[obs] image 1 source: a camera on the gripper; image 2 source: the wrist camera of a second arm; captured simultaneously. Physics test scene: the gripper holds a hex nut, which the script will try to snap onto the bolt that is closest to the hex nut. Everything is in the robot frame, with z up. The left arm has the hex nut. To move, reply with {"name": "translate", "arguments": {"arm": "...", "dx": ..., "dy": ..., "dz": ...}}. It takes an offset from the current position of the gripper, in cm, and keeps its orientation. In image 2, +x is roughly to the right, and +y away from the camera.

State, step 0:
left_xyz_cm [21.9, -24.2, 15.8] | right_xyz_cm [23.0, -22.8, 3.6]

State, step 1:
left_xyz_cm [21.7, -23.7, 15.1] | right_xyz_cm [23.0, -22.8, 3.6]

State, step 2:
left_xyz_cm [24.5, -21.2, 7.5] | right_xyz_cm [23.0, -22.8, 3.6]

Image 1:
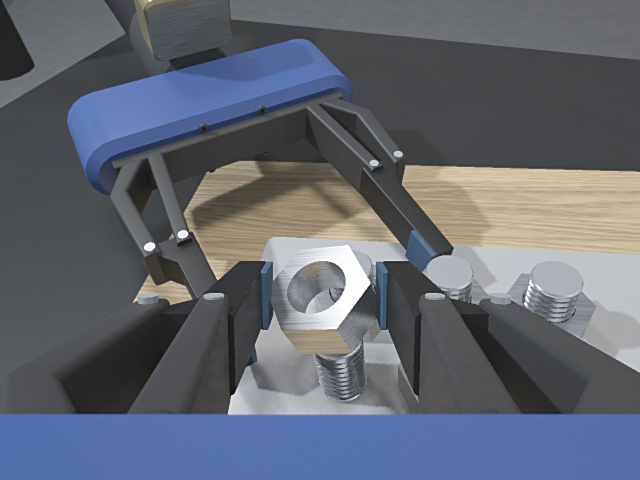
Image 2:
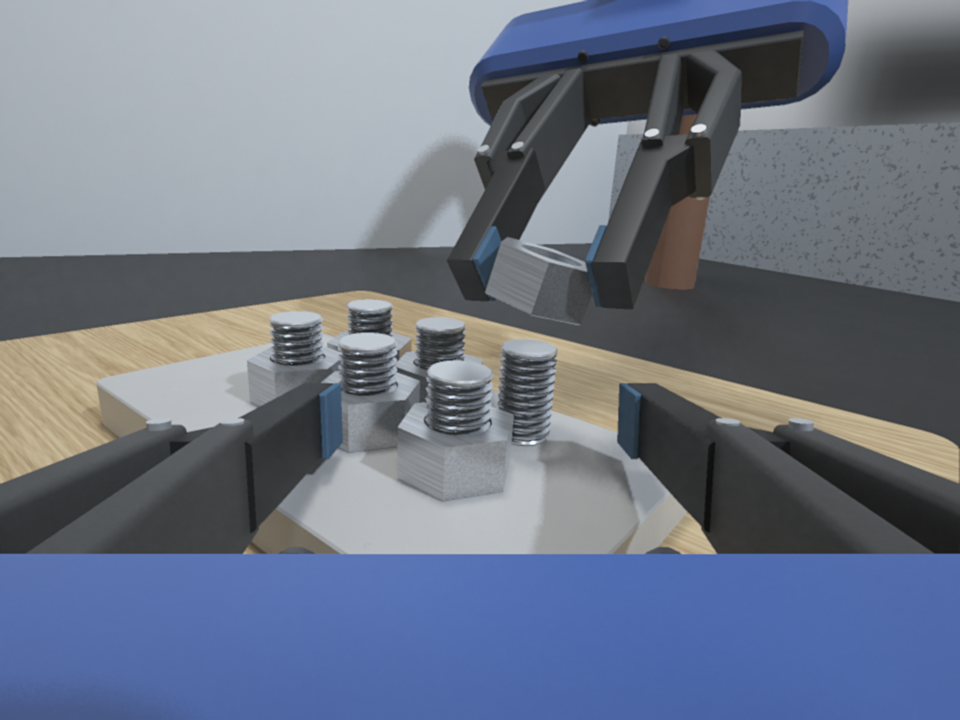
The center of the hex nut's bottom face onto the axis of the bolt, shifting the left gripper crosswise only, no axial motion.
{"name": "translate", "arguments": {"arm": "left", "dx": 0.0, "dy": 0.0, "dz": 0.0}}
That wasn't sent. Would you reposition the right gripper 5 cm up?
{"name": "translate", "arguments": {"arm": "right", "dx": 0.0, "dy": 0.0, "dz": 5.0}}
